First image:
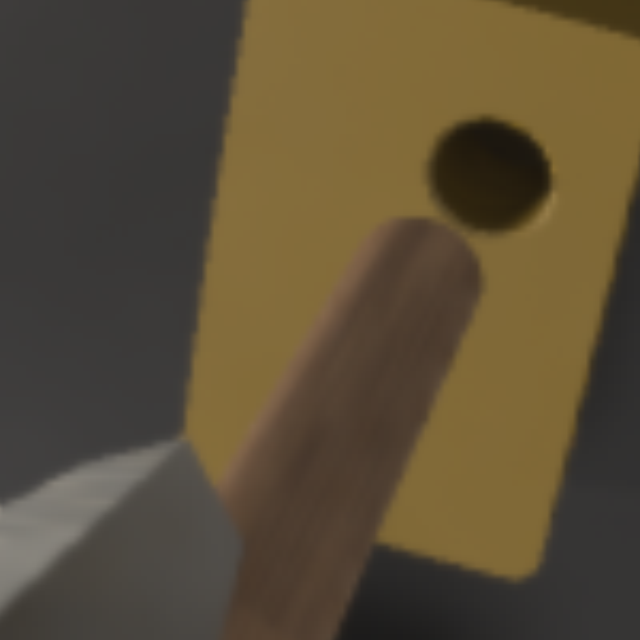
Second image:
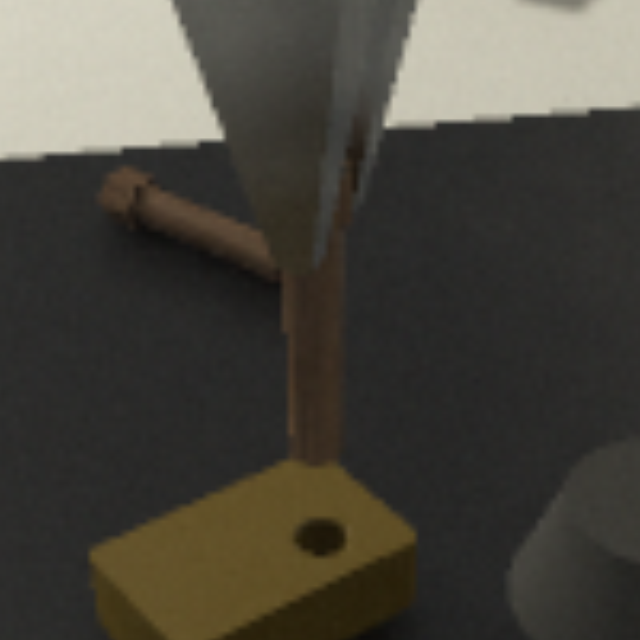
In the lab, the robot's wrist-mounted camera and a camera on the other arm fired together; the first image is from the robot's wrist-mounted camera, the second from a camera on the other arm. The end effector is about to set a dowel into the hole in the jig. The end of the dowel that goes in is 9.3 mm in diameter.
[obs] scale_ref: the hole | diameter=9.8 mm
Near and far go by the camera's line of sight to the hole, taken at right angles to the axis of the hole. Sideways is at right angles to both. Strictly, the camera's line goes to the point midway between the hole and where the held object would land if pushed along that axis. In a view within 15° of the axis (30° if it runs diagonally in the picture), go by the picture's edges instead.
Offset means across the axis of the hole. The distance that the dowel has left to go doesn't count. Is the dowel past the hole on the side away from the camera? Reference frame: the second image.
Yes

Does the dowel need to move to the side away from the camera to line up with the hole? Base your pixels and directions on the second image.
No

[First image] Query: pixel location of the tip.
(418, 276)

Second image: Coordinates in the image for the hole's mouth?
(321, 536)

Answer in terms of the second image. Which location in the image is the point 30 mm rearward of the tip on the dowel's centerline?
(313, 306)

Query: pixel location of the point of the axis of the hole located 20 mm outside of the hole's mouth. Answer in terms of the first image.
(436, 289)

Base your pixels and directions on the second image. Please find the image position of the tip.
(316, 449)

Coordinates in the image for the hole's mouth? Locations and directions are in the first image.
(491, 179)

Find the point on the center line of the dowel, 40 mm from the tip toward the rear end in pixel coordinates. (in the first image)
(248, 609)

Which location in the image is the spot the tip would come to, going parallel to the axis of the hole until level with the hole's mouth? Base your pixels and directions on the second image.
(317, 531)

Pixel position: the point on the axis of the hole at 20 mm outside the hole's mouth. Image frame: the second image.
(320, 449)

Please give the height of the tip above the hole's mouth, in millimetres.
19.0 mm

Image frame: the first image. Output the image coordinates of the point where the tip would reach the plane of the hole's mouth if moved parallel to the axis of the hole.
(473, 173)

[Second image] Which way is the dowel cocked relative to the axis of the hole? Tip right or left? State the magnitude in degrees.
0 deg

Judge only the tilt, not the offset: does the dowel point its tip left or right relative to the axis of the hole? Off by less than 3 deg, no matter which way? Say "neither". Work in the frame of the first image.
neither

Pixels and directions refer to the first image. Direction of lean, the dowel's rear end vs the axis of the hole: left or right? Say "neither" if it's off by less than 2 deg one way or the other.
neither
